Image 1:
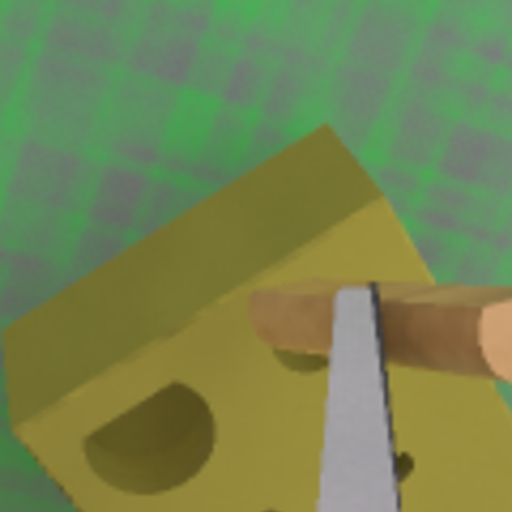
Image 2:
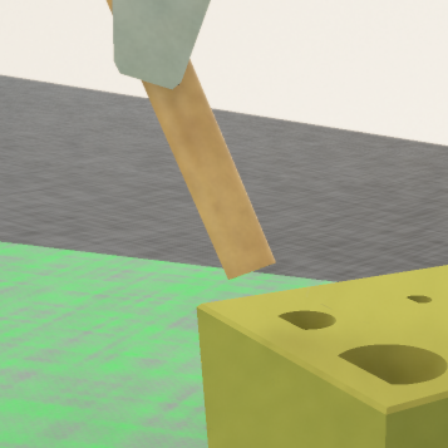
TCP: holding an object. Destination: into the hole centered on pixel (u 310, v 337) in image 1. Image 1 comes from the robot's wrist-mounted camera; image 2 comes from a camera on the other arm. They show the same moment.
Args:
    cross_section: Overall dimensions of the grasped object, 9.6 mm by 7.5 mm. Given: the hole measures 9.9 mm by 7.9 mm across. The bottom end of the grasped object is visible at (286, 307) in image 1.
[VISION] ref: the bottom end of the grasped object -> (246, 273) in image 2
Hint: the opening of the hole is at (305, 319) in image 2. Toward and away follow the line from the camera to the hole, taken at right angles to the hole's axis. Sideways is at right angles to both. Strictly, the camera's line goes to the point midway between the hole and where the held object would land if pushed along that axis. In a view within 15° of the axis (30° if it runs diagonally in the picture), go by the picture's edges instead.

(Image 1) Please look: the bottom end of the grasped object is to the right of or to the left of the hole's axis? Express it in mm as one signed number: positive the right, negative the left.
-1
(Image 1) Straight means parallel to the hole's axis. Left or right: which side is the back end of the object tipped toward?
Right
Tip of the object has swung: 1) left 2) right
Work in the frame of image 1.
1
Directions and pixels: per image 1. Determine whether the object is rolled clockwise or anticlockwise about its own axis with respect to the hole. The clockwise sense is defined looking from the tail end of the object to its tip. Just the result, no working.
clockwise
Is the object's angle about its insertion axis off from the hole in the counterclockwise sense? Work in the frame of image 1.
No.
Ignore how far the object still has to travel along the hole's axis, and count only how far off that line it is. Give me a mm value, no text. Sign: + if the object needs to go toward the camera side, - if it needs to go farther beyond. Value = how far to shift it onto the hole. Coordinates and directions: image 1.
-10
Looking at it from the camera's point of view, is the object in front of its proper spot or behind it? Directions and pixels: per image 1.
front
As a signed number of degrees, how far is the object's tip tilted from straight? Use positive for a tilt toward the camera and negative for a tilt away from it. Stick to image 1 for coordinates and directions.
-13°
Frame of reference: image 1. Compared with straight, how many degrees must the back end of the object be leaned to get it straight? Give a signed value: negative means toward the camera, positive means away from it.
+13°
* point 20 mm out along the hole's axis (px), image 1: (351, 415)
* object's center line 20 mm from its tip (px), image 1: (371, 315)
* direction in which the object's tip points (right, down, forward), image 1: [-0.43, -0.06, 0.90]
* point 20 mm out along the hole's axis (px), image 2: (302, 197)
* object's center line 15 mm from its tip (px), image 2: (205, 177)
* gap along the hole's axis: 9 mm
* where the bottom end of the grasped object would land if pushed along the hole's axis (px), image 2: (249, 330)
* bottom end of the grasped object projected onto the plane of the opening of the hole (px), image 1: (269, 275)
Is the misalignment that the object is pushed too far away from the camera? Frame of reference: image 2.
No
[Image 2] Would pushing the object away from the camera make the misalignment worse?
No
